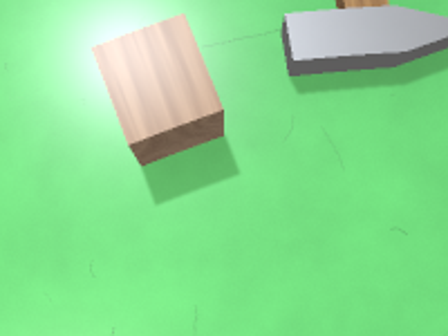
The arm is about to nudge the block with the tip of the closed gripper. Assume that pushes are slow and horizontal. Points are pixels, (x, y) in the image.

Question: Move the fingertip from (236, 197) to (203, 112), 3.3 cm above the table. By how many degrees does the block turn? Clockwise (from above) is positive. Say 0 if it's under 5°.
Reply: -6
